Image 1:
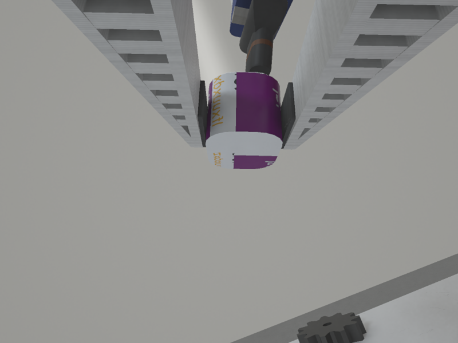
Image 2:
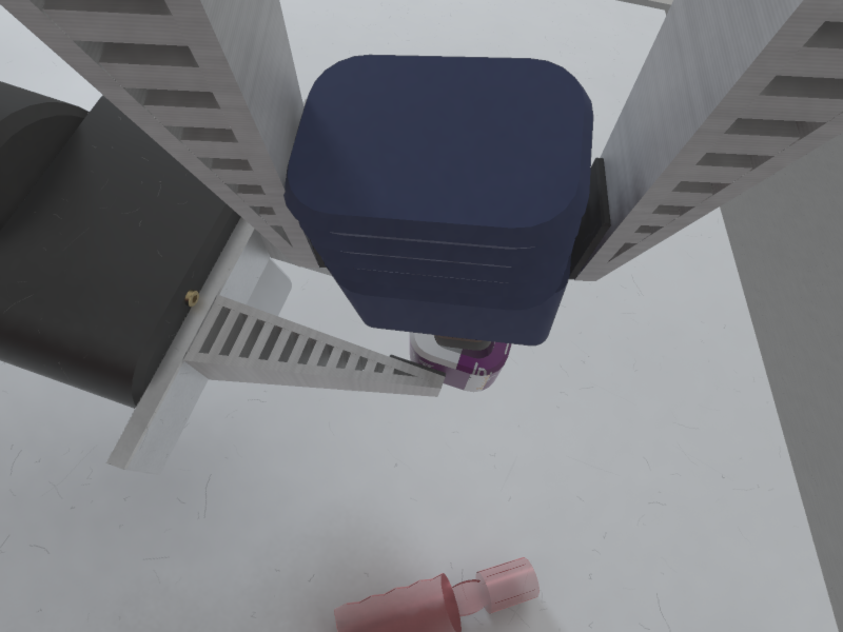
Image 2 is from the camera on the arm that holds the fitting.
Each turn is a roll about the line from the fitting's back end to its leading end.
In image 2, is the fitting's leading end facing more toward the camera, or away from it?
Away
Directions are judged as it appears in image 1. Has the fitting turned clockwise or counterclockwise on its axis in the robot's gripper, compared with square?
Counterclockwise
